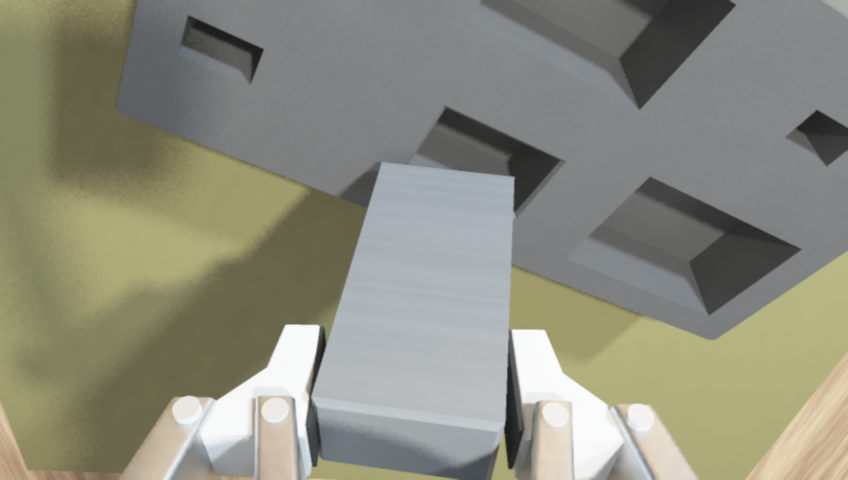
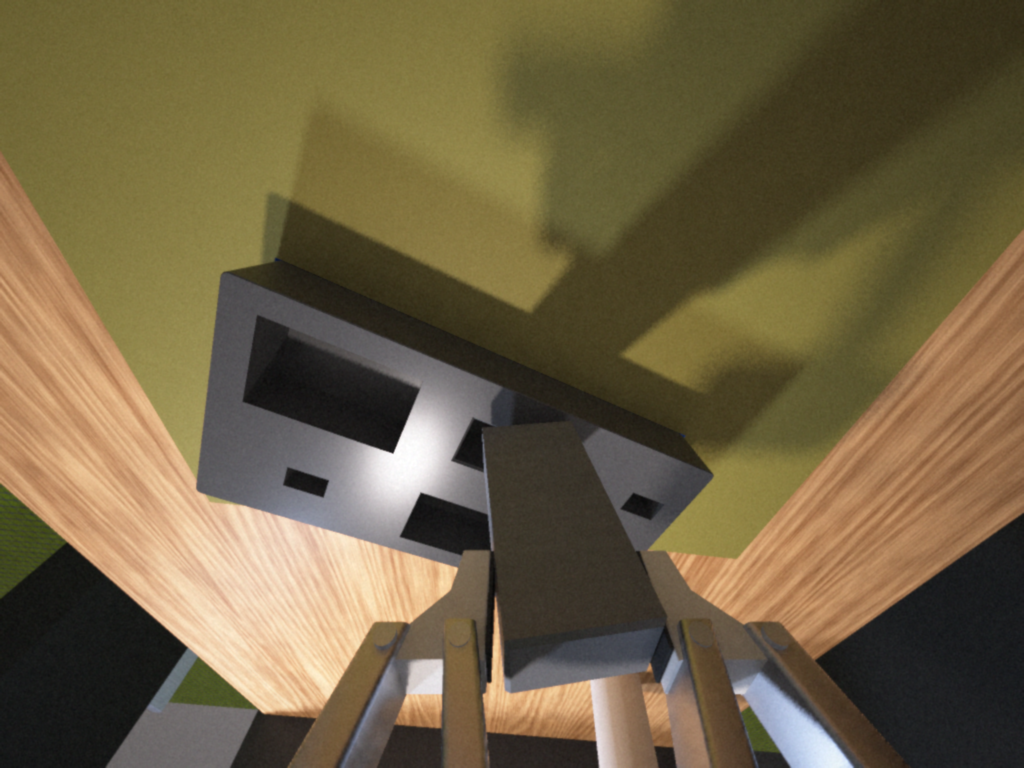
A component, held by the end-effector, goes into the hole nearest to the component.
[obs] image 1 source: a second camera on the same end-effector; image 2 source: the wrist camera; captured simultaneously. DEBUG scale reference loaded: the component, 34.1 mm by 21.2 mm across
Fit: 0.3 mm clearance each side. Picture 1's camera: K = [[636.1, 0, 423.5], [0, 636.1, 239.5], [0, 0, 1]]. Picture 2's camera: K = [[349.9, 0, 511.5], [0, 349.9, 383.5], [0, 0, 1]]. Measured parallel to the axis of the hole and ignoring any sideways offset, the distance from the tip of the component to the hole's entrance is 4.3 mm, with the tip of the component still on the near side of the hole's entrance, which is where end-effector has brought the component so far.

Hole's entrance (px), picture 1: (482,166)
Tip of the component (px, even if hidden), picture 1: (445,198)
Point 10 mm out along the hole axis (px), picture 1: (484,191)
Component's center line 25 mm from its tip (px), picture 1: (434,263)
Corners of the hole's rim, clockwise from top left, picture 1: (445,109), (561,162), (514,215), (406,170)
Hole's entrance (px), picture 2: (502,454)
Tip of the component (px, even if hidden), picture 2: (526,444)
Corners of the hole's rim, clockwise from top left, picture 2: (474,419), (551,449), (528,486), (453,460)
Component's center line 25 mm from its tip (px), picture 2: (538,491)
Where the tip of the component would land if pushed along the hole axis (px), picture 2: (525,438)
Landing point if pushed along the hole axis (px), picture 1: (445,188)

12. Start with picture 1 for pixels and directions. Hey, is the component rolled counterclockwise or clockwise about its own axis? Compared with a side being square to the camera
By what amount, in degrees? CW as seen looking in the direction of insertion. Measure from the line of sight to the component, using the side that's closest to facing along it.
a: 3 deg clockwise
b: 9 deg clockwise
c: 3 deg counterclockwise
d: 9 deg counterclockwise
c

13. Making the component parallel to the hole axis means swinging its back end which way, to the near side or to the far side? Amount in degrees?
4 deg to the far side

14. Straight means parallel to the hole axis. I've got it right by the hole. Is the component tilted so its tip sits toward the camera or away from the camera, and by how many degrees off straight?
Tip away from the camera, 4°

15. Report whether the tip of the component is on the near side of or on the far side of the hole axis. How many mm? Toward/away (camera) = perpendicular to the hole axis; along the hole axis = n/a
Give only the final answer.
7.0 mm to the far side

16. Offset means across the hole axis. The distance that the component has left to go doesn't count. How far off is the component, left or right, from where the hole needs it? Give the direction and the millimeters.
10.4 mm left

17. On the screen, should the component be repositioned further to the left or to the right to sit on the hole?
It should be repositioned further to the right.

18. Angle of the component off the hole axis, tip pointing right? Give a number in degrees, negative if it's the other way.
6

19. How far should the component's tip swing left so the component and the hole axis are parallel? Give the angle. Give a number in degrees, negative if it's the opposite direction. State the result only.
6

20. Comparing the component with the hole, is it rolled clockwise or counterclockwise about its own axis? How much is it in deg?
25 deg counterclockwise

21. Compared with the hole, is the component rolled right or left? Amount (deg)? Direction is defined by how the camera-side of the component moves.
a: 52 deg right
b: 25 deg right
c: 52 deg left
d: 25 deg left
d

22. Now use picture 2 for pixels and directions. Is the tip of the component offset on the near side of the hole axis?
Yes
